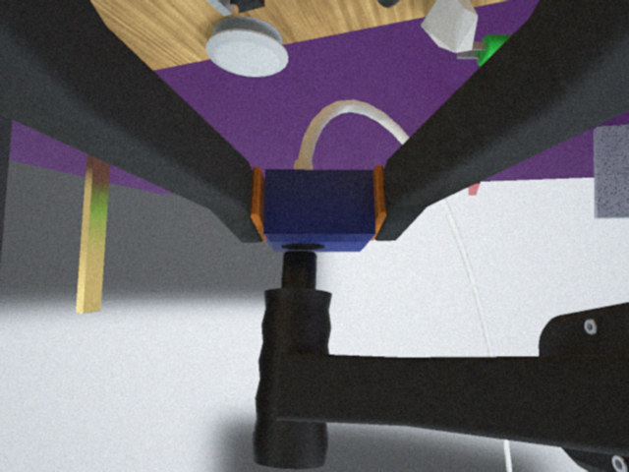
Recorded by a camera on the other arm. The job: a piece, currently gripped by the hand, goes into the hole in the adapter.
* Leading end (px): (300, 254)
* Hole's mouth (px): (303, 246)
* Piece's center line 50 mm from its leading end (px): (289, 449)
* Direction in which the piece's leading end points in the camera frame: [0.04, -0.94, 0.33]
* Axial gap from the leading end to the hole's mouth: 1.0 mm
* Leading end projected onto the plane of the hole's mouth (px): (300, 250)
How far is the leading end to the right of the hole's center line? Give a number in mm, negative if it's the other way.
-0.8
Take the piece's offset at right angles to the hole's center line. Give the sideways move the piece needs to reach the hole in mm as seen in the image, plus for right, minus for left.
+0.8 mm
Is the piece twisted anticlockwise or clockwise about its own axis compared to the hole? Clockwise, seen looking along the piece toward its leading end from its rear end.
Anticlockwise
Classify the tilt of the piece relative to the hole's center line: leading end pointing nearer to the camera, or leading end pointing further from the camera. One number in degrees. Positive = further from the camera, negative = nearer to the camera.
6
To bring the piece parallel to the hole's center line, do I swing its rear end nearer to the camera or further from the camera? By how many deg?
Further, 6°
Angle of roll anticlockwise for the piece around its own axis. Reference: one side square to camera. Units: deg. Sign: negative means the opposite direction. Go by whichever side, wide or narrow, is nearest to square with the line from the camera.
10
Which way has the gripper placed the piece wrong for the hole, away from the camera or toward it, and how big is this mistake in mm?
Away from the camera, 5.5 mm.
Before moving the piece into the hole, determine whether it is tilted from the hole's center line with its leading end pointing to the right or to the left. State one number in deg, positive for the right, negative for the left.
3
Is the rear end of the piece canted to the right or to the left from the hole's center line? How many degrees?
Left, 3°
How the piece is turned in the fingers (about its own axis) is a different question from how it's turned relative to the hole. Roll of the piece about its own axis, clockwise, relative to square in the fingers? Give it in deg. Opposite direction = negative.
-8
